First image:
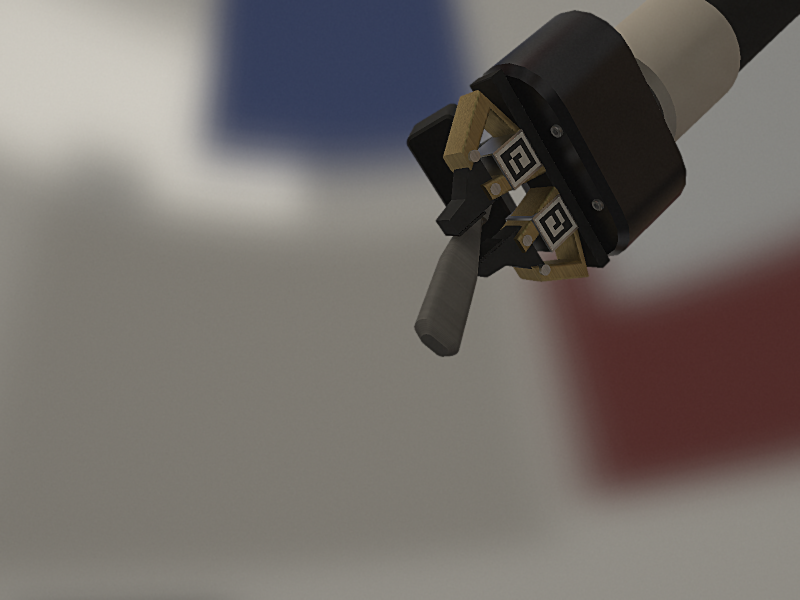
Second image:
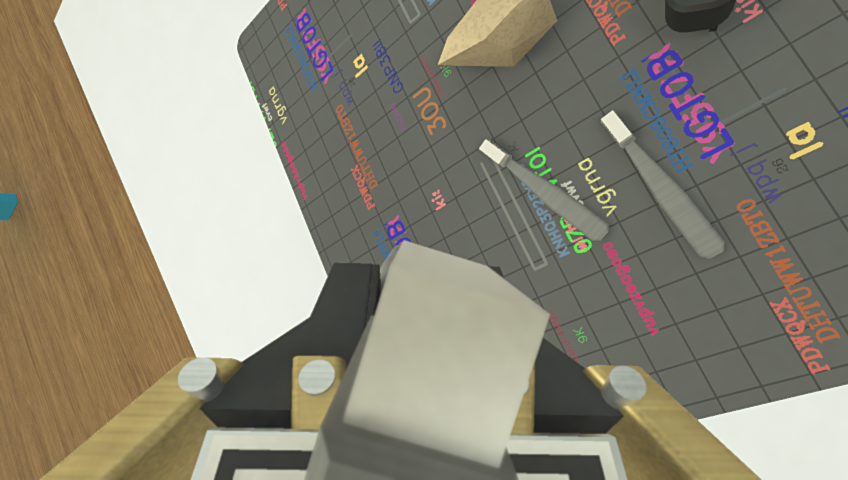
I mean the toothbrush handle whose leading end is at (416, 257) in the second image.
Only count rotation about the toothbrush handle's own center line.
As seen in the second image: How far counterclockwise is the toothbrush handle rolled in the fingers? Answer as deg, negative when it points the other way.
-16
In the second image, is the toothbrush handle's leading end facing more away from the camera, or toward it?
Away
